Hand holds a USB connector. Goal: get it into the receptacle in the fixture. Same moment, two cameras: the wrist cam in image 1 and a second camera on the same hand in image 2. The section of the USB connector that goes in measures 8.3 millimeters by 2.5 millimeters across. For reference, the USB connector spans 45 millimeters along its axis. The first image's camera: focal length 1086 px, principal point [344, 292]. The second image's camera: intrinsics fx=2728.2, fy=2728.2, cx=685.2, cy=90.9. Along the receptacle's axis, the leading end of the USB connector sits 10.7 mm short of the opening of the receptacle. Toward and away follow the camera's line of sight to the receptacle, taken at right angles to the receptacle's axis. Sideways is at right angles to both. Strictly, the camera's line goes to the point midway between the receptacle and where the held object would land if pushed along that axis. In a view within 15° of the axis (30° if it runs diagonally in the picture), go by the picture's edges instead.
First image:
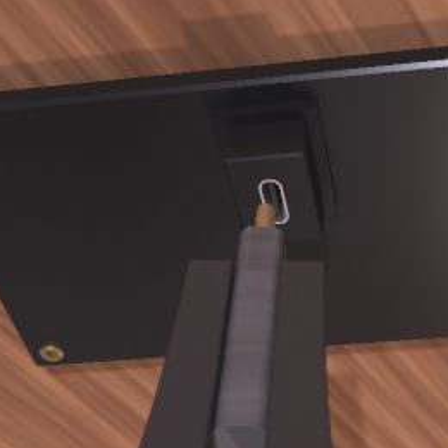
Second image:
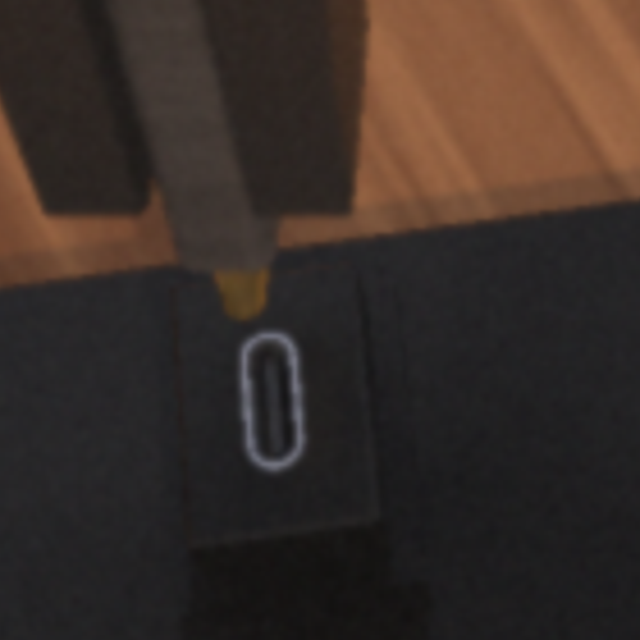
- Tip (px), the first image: [266, 226]
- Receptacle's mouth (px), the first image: [274, 202]
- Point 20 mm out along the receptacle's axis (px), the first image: [264, 298]
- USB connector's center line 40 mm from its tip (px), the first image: [245, 425]
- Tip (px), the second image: [249, 264]
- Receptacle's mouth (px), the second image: [272, 399]
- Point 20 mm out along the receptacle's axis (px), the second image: [220, 285]
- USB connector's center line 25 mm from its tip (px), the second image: [190, 26]
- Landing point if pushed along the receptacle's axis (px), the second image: [274, 325]
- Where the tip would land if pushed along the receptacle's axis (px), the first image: [271, 177]

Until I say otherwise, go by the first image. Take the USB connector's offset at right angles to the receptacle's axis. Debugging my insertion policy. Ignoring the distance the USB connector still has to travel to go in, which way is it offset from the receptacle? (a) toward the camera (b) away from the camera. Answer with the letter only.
a

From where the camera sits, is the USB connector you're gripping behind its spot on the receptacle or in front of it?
In front

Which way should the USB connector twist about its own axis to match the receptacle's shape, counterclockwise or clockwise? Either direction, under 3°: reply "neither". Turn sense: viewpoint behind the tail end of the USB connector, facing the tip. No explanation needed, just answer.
Counterclockwise

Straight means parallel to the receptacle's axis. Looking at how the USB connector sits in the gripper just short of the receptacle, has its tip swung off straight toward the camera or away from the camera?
Its tip has swung 9° away from the camera.

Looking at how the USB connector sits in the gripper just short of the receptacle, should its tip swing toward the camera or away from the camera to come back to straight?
Its tip should swing 9° toward the camera.

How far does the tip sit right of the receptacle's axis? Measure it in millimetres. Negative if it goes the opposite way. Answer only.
-1

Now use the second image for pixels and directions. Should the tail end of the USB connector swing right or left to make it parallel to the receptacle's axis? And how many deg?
Left, 5°

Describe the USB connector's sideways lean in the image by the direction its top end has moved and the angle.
Right, 5°
